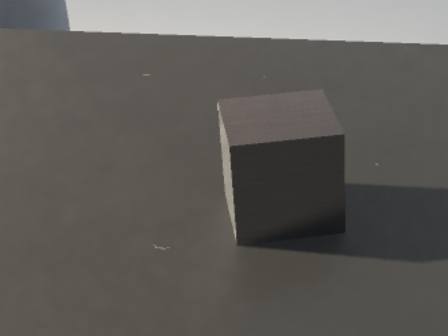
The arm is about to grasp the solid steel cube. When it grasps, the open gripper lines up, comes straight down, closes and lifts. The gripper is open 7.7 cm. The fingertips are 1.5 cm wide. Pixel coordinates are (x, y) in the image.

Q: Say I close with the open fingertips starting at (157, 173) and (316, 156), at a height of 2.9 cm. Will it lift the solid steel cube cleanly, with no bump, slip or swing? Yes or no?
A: No
